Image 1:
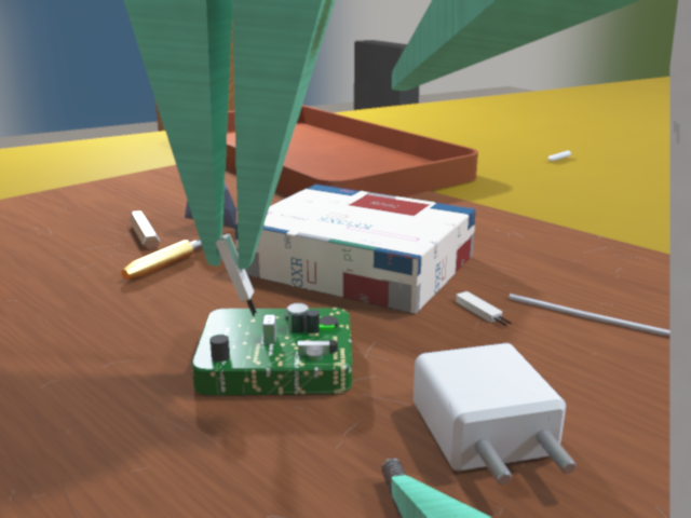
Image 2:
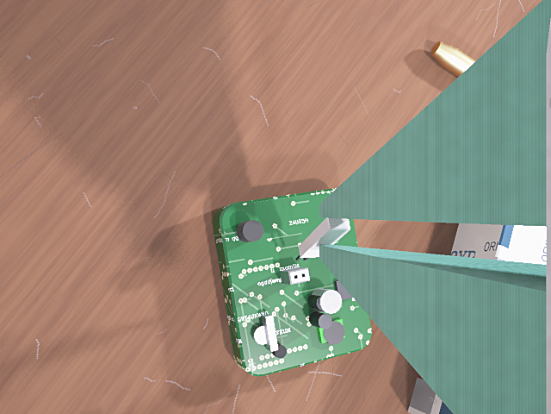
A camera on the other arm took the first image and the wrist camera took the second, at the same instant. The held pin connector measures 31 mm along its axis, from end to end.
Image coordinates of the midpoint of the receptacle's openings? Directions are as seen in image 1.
(269, 319)

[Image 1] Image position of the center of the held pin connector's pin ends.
(254, 314)

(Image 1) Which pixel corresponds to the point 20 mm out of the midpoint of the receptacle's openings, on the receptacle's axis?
(266, 268)

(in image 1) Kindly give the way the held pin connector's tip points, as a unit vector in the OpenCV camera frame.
[0.32, 0.88, 0.34]

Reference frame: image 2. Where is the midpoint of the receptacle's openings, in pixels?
(299, 276)

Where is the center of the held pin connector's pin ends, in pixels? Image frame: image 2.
(300, 259)

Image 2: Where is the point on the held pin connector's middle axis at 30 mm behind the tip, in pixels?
(337, 224)

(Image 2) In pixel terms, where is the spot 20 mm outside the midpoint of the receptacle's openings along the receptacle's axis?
(326, 278)

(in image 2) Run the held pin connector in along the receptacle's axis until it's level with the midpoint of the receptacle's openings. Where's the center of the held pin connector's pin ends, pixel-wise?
(298, 259)

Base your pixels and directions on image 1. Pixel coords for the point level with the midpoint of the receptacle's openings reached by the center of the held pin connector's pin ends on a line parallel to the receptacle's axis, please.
(255, 319)

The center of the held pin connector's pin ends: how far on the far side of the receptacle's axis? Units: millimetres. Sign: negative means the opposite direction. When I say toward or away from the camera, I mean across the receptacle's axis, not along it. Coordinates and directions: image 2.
-0.7

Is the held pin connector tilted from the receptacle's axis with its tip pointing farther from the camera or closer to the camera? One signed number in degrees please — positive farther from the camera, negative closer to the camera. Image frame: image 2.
3.1

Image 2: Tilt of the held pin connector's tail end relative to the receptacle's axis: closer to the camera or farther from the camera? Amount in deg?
closer, 3.1 degrees

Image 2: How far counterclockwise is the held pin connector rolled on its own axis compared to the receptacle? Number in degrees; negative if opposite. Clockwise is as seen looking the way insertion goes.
-8.3

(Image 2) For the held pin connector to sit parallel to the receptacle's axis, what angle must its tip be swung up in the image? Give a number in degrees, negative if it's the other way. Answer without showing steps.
18.2

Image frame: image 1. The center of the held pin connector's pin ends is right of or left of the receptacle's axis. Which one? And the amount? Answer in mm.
left, 5.0 mm

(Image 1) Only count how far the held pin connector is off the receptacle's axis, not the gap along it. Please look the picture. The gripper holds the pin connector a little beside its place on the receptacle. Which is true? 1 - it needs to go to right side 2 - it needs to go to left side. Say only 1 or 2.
1

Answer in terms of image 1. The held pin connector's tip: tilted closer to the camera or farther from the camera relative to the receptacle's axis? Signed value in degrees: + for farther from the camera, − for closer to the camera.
-3.4
